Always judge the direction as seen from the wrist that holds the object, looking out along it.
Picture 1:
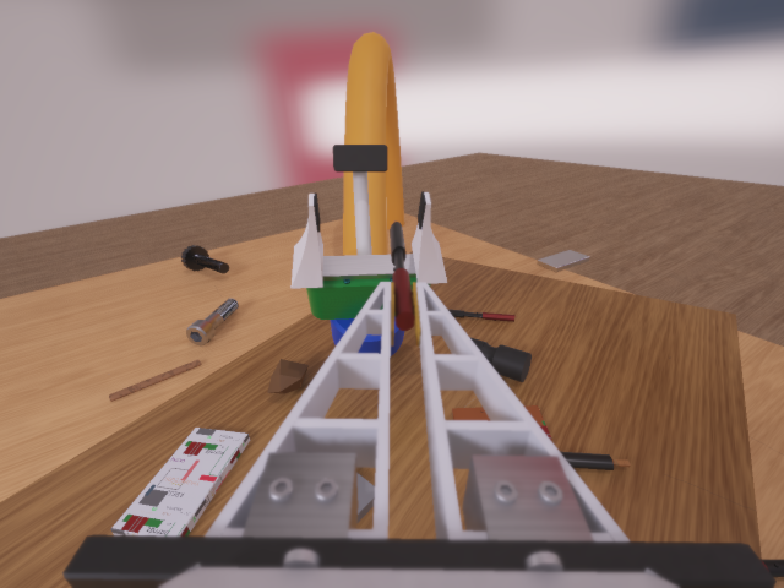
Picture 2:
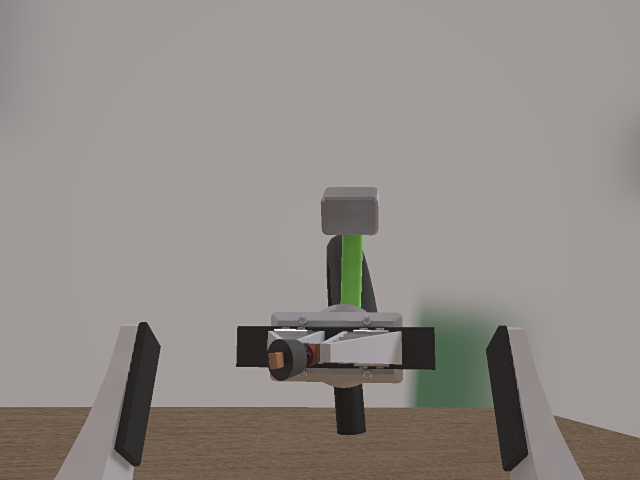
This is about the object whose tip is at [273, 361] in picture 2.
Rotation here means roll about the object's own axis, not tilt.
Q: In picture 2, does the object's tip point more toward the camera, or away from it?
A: toward
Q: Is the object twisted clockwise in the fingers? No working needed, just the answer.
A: yes
